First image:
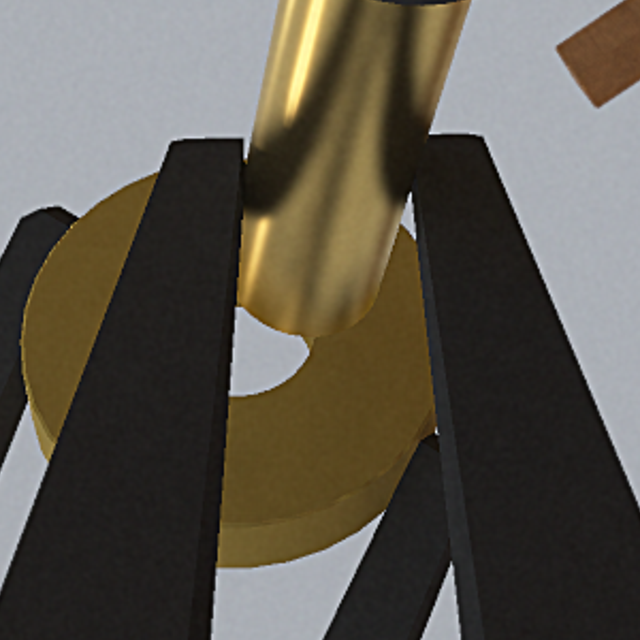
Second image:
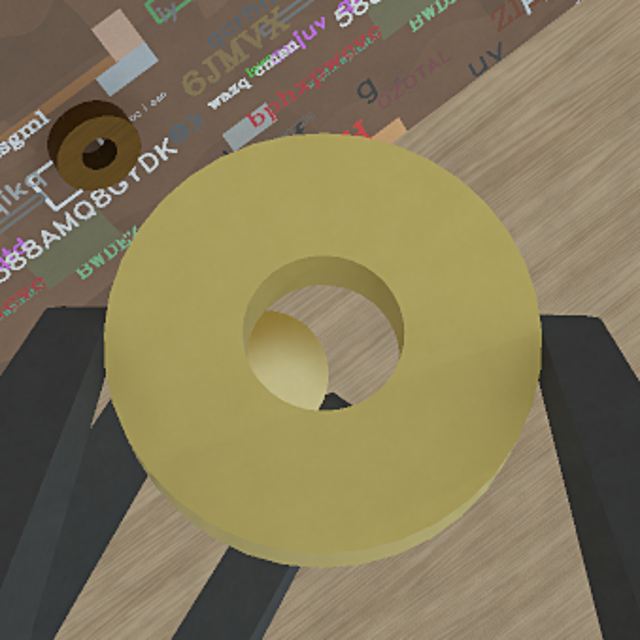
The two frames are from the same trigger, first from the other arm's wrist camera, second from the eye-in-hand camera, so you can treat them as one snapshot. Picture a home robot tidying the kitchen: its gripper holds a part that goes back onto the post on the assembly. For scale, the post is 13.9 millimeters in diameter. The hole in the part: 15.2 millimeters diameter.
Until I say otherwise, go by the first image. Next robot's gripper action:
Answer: Tilt the part's rear end 7 degrees to the left and 2 degrees toward the viewer, pivoting on its leading end. Shift the part 4.9 mm to the right and 1.4 mm toward the viewer. Then slide it straight on.
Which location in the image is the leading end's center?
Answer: [236, 325]
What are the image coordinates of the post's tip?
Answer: [303, 270]
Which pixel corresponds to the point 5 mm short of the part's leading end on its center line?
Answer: [237, 353]
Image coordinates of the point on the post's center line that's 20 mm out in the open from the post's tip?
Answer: [273, 386]
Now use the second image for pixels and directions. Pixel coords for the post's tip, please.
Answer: [264, 373]
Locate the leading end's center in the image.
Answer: [323, 357]
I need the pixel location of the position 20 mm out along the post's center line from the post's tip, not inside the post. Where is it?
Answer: [278, 333]
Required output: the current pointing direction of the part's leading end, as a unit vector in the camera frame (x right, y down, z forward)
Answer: [-0.02, 0.38, 0.93]
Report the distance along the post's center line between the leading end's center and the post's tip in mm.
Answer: 13.1 mm
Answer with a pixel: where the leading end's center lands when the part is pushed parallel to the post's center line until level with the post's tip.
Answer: [310, 381]
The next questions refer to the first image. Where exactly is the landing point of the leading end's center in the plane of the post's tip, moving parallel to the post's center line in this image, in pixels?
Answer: [253, 246]
